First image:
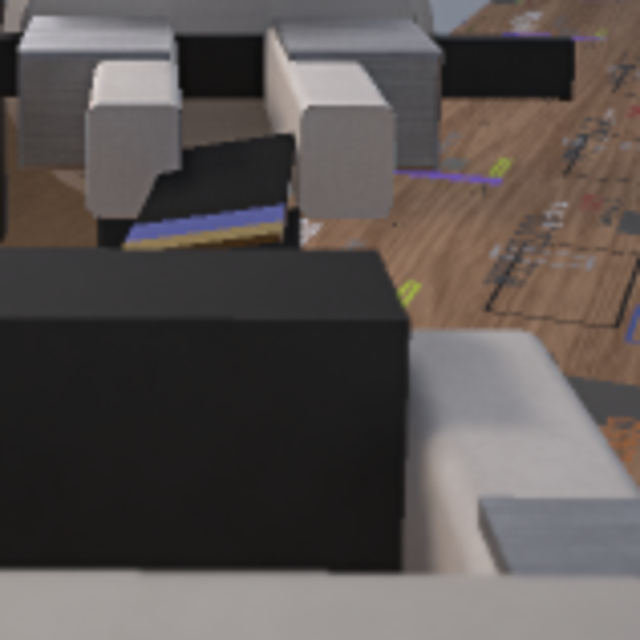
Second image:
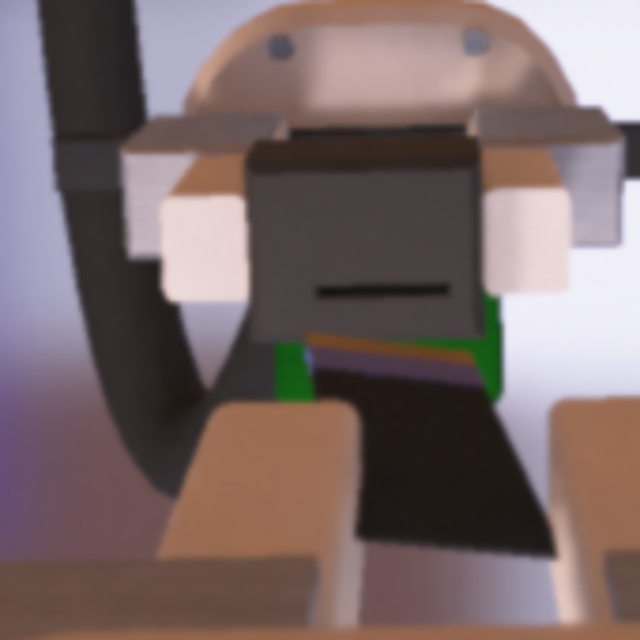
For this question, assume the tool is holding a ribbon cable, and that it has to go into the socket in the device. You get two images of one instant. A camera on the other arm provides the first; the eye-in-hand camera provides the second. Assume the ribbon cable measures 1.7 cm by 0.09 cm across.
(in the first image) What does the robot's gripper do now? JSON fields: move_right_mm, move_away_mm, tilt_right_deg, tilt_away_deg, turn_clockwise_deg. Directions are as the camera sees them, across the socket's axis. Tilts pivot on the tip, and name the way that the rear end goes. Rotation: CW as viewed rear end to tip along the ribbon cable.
{"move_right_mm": -1.3, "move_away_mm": -7.2, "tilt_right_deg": -7, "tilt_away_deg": -1, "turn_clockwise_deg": -11}
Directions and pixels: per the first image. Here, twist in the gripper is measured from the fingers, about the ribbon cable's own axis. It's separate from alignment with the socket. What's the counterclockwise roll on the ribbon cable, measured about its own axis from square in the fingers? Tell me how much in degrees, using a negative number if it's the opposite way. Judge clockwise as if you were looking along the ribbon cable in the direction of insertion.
-10.7
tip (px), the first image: (200, 247)
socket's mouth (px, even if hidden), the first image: (194, 336)
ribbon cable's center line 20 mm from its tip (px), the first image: (216, 194)
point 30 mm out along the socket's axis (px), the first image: (185, 219)
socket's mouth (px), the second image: (383, 290)
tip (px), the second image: (388, 346)
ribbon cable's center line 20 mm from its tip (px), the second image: (411, 419)
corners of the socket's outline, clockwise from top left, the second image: (316, 286), (449, 283), (449, 294), (317, 297)
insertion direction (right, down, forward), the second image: [0.01, -0.18, 0.98]
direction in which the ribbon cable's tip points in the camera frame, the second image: [-0.12, -0.17, 0.98]
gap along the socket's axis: 43.1 mm
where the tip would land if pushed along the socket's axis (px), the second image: (396, 238)
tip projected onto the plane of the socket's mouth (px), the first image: (218, 424)
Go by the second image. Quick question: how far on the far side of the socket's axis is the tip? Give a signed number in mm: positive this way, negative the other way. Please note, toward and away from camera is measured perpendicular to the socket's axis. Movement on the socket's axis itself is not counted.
-7.2
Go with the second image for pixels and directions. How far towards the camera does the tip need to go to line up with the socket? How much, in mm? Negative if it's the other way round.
-7.2
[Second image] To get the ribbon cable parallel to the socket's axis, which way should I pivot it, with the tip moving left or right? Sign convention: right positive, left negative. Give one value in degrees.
7.2
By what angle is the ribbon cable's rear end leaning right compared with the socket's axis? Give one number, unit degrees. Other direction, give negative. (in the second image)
7.2
